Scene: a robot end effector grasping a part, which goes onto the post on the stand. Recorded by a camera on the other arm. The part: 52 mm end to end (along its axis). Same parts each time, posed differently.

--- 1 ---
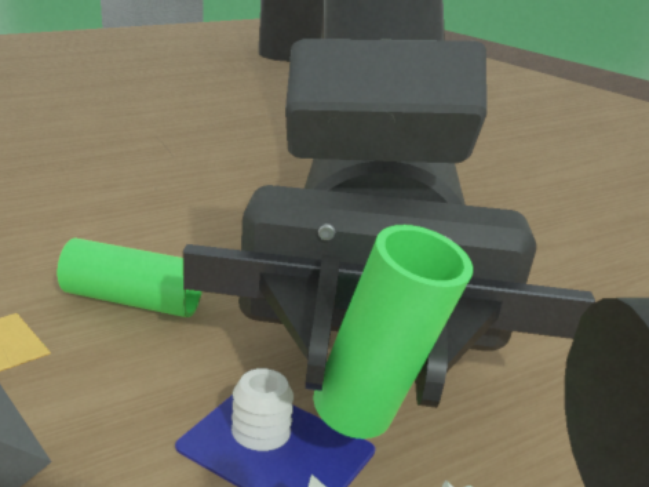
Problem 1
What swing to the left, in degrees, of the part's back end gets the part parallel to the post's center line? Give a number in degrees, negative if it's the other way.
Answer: 11

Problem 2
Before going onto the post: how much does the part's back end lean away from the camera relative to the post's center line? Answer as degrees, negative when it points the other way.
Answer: -8

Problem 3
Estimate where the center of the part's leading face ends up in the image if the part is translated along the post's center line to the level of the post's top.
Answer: (351, 413)

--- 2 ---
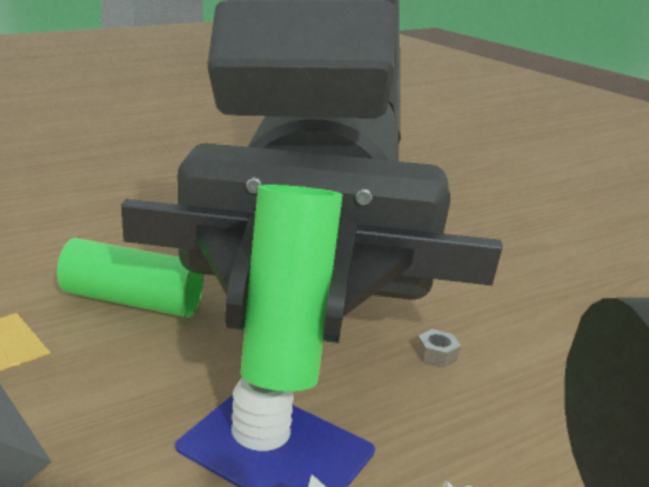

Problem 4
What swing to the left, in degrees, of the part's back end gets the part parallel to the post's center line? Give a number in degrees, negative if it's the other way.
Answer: 2

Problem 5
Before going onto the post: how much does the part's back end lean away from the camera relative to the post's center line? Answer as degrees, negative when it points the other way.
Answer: 16

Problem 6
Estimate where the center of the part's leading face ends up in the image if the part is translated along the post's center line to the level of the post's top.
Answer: (278, 387)

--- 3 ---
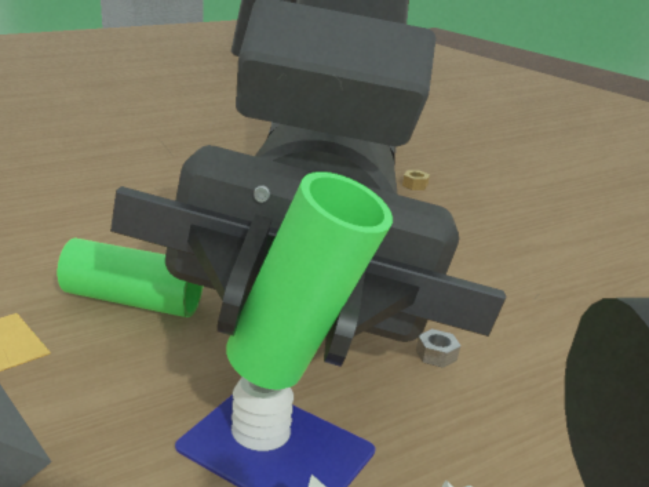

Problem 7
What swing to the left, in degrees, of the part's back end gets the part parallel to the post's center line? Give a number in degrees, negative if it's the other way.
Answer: 18

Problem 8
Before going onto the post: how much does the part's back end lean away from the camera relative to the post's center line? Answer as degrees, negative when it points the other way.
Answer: -8

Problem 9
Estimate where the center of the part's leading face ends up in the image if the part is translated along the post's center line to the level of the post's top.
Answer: (262, 397)

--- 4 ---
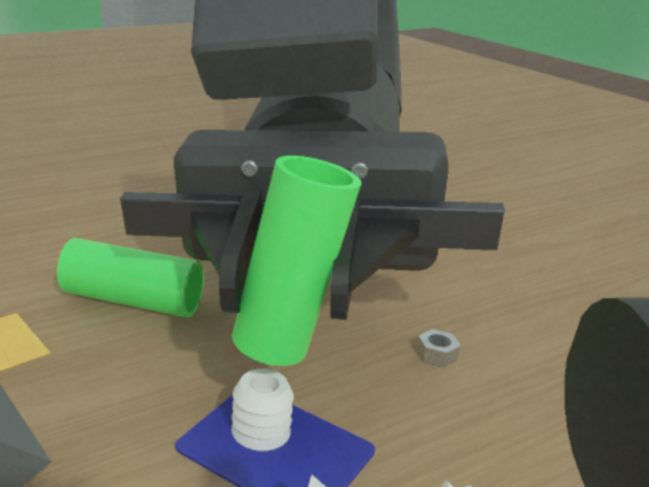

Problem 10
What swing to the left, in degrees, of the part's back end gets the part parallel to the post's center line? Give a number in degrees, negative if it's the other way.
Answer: 10

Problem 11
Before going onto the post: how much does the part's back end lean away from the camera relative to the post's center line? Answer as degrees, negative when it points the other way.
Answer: 3

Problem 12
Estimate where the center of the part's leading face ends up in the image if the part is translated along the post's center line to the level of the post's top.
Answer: (267, 370)

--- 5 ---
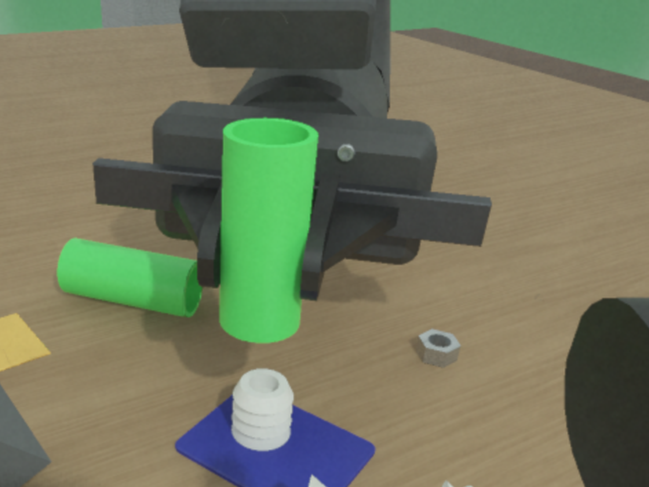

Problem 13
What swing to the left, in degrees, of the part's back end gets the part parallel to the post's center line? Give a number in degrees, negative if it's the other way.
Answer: 0

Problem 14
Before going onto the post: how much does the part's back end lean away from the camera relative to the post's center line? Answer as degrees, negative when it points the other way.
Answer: 0

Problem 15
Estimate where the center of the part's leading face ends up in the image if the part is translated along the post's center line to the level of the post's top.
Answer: (255, 379)

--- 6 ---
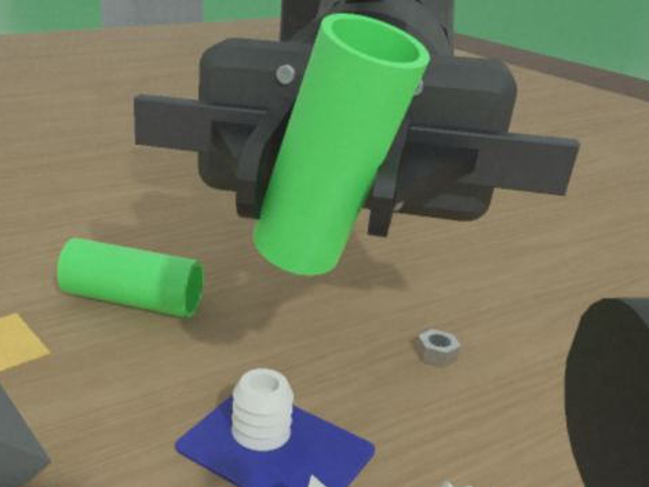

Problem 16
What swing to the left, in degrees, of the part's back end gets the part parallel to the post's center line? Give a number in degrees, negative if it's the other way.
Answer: 13

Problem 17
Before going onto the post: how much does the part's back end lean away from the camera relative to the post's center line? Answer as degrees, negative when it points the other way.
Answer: -11

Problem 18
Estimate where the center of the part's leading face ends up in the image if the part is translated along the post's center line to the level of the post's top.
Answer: (282, 392)

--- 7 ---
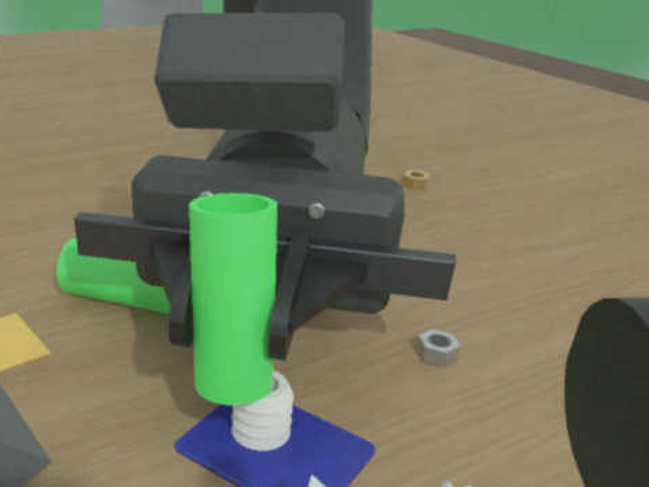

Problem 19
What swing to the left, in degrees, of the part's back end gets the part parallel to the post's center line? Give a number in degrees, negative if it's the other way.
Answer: -2

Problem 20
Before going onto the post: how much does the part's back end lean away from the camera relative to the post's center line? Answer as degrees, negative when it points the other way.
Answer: 8

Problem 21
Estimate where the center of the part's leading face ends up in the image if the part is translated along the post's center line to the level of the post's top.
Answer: (233, 390)
